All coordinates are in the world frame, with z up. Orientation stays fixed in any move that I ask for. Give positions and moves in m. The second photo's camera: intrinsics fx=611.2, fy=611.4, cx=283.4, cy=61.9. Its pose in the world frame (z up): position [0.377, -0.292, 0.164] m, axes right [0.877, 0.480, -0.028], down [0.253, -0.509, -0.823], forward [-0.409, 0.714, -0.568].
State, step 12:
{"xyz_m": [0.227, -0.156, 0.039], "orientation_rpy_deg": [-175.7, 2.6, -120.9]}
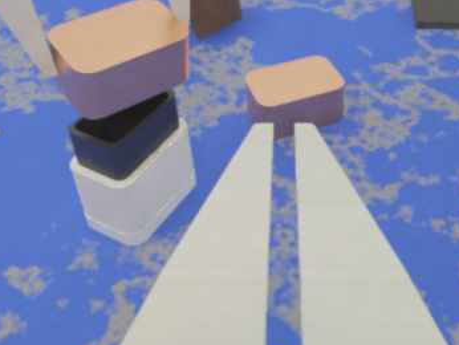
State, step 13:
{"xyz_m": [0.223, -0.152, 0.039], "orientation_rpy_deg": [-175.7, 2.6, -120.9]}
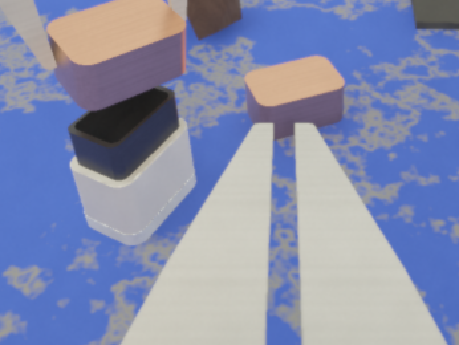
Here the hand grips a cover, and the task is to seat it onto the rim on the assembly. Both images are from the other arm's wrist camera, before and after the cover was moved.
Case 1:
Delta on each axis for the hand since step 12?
[-0.004, 0.004, 0.000]

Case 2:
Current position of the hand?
[0.223, -0.152, 0.039]

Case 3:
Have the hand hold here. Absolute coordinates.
[0.223, -0.152, 0.039]
